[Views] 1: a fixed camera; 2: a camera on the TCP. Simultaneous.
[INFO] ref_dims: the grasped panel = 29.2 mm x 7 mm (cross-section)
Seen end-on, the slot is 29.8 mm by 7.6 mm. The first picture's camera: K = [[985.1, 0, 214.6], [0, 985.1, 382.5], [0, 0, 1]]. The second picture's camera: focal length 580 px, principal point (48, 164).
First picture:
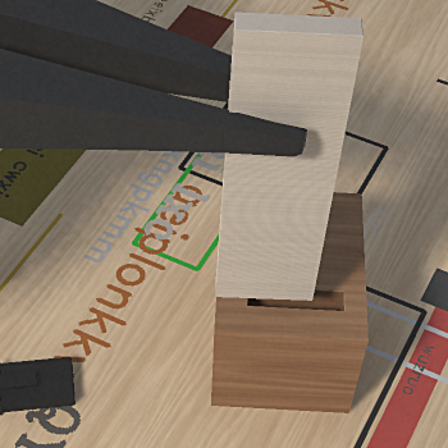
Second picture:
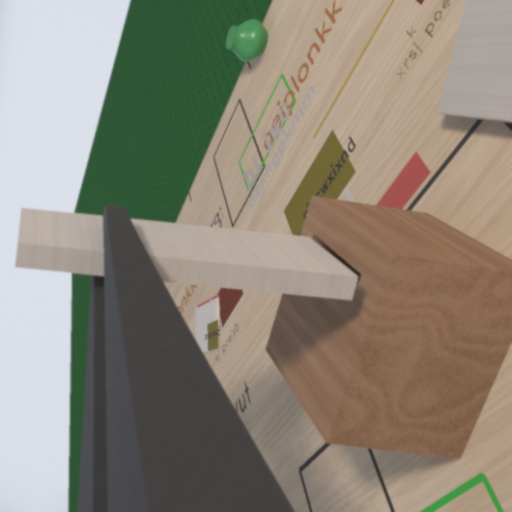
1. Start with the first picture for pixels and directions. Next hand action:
Swing the grasped panel's tail end 3° toward the viewer, pivoting on its tip. Turn it 2° clockwise, as seen from its tail end. Move the grasped panel 10 mm to the right and 4 mm away from the viewer. Then guide it straight in.
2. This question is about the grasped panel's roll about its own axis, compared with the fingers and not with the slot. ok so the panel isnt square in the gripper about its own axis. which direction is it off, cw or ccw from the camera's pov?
ccw
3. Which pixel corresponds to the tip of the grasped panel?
(263, 290)
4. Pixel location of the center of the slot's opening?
(296, 298)
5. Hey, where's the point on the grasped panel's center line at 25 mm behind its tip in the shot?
(271, 231)
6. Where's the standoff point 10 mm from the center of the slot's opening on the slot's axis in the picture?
(299, 277)
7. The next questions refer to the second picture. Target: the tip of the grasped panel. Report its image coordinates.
(329, 266)
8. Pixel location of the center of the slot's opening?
(331, 263)
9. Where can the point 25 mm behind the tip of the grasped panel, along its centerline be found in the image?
(245, 257)
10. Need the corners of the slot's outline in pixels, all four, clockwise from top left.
(312, 233), (360, 274), (352, 297), (306, 253)
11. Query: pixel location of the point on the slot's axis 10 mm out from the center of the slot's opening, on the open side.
(300, 258)
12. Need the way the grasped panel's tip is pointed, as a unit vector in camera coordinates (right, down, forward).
[0.99, 0.10, 0.04]
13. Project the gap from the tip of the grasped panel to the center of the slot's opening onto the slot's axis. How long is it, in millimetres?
7 mm
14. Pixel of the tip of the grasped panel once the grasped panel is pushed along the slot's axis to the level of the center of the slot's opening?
(352, 269)
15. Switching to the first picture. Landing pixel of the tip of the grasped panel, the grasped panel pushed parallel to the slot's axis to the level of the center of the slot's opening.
(262, 304)
